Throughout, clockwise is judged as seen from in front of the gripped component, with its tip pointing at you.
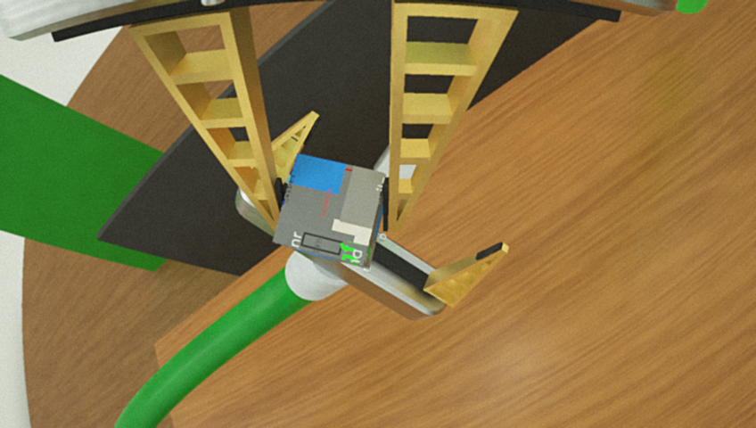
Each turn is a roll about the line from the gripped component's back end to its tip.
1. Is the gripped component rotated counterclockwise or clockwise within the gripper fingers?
counterclockwise
